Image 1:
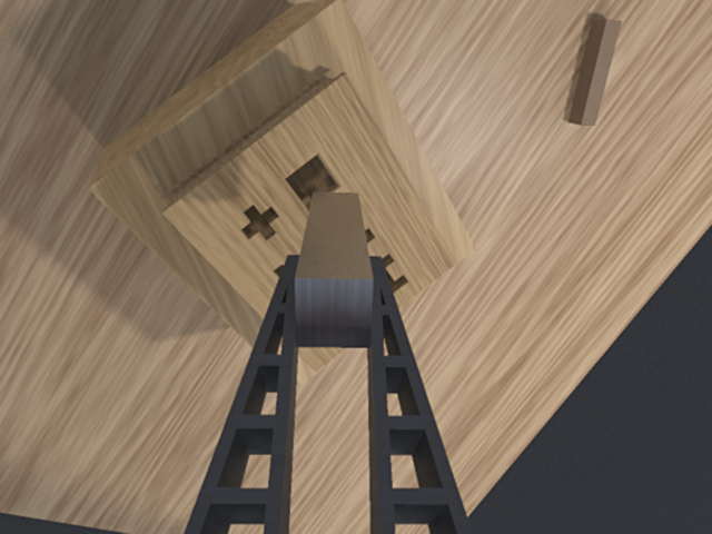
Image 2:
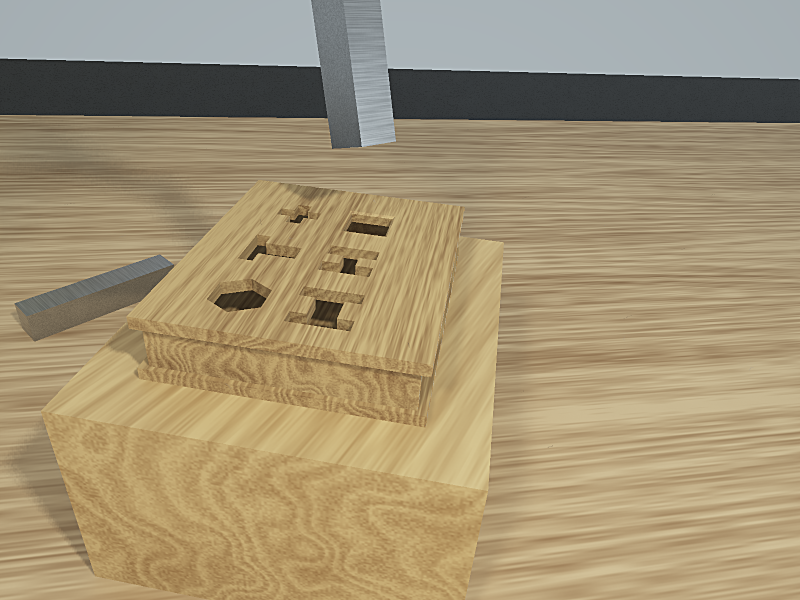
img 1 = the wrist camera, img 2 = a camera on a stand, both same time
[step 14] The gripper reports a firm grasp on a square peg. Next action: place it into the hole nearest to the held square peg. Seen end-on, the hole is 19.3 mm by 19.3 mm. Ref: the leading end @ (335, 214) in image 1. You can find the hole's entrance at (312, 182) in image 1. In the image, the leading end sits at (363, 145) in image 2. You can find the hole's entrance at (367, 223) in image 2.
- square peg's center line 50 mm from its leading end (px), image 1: (334, 252)
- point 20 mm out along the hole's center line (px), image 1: (324, 194)
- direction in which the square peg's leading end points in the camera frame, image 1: [-0.03, -0.36, 0.93]
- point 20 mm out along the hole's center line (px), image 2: (369, 181)
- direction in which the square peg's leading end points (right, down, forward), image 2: [0.11, 0.95, 0.29]
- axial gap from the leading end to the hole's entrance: 36.9 mm
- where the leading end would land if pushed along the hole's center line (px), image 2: (361, 225)
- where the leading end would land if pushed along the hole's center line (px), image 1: (311, 190)
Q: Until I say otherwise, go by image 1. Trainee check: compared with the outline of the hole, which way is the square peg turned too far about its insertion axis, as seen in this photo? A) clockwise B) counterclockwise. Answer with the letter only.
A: A
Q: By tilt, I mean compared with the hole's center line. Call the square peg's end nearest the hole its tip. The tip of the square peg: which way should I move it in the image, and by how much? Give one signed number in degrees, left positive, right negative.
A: 18°
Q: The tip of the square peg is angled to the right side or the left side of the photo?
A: It is angled to the right side.
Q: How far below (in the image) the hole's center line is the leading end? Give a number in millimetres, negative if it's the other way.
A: 3.8
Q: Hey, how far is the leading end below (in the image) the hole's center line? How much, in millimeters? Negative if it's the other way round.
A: 3.8
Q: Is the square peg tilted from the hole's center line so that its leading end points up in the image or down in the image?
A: down
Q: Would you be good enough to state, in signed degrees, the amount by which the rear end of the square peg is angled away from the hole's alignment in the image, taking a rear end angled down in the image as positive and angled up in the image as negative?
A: -5°
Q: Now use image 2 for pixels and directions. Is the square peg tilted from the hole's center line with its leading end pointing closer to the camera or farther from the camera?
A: closer
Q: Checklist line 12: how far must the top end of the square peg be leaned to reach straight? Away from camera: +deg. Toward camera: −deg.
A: -16°
